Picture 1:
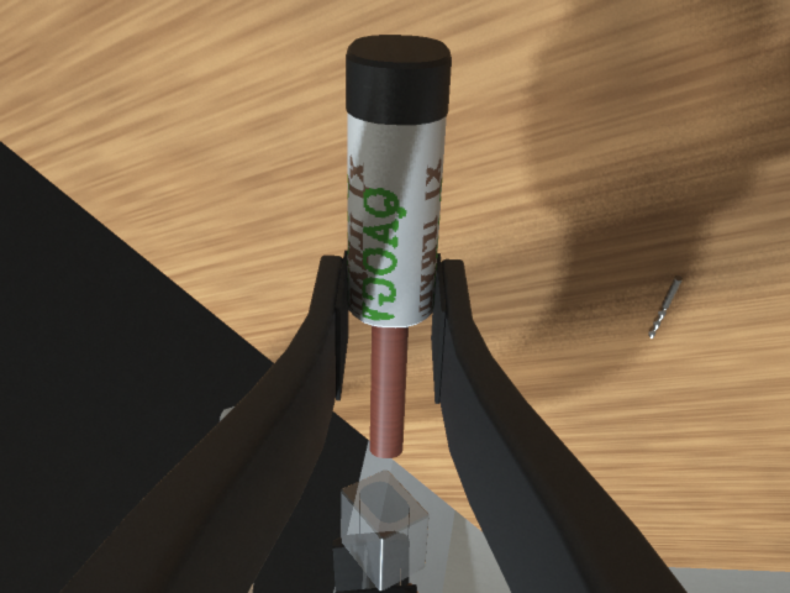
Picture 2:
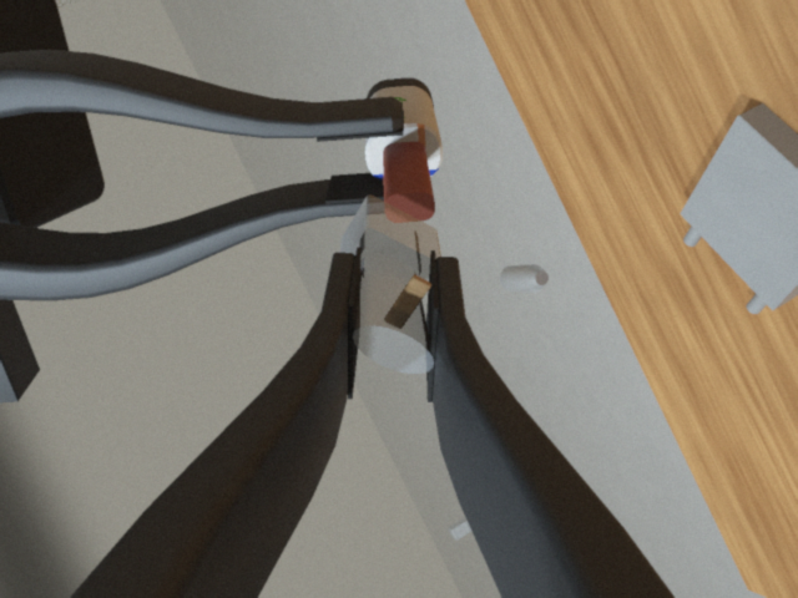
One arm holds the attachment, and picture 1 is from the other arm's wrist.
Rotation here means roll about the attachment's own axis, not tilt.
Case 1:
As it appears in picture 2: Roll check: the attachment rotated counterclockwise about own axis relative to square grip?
No

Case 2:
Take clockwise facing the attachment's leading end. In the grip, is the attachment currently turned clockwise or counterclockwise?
Counterclockwise

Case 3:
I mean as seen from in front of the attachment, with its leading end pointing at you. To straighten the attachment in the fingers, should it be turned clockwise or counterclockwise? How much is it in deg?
28° clockwise

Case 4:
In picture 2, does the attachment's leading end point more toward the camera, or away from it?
Away

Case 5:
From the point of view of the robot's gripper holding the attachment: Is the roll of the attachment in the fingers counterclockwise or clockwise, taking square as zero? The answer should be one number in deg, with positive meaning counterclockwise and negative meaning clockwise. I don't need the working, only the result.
-28
